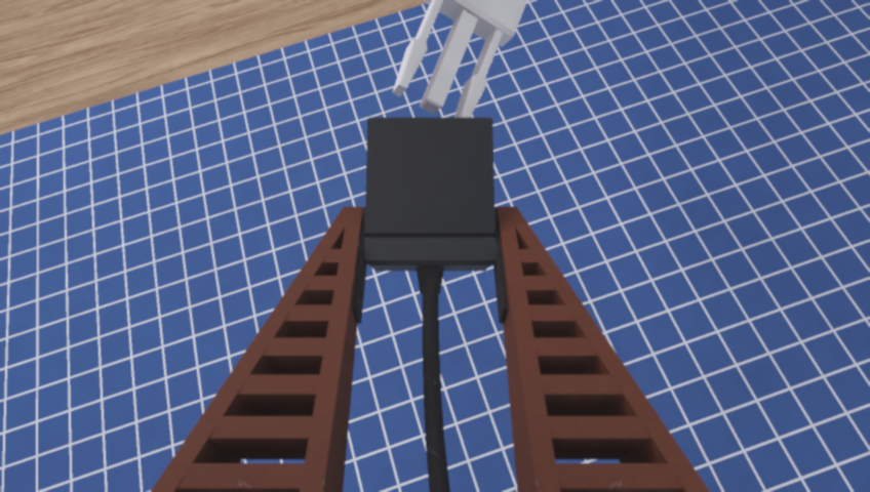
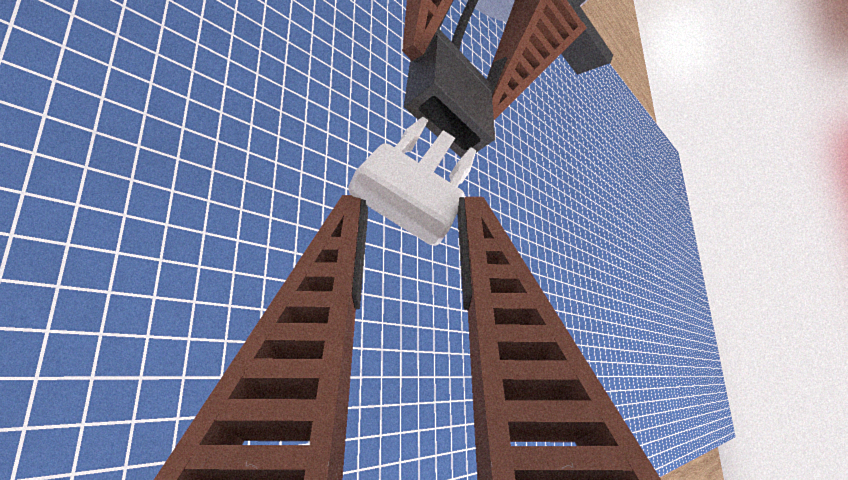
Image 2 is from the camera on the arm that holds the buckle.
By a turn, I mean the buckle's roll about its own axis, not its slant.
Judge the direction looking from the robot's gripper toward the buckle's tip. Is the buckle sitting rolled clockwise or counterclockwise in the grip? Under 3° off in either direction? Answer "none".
Clockwise

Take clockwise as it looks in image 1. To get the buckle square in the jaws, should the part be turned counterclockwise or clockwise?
Clockwise

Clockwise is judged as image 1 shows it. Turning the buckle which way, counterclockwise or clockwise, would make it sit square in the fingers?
Clockwise

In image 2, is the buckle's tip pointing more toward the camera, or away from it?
Away
